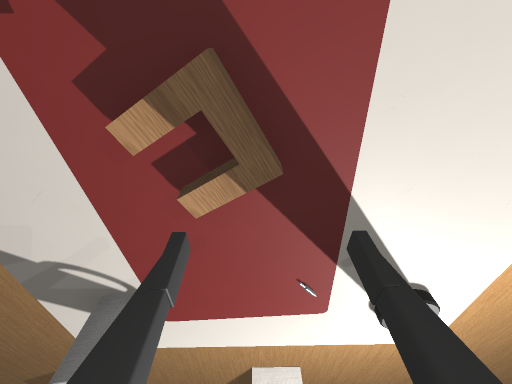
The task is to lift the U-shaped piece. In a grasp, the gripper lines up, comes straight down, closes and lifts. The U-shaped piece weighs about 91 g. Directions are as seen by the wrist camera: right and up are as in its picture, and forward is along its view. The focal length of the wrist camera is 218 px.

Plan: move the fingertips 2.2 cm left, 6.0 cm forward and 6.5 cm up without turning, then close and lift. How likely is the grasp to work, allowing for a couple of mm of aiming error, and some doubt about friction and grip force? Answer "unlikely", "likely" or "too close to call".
likely

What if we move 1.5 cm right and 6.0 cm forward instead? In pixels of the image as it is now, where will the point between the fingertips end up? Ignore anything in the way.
(281, 226)

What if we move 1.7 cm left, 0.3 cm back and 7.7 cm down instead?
(241, 366)

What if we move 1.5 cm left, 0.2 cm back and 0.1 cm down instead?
(244, 242)

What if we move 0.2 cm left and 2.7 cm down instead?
(266, 284)

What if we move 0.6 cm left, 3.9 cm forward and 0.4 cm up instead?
(258, 225)

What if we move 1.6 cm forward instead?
(267, 235)

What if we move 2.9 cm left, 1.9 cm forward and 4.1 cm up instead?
(226, 177)
